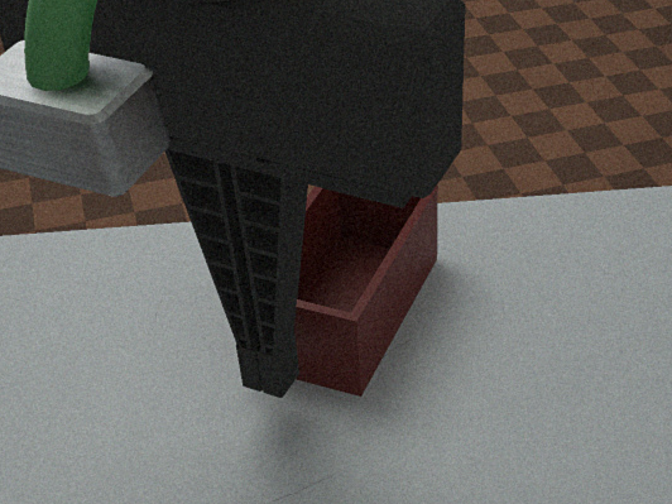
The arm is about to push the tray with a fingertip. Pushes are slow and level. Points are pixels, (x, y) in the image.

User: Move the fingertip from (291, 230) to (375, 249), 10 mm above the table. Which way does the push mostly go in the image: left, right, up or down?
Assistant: right

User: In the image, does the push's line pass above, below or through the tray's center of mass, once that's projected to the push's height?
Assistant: Above it

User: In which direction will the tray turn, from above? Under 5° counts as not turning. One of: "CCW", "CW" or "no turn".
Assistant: CW
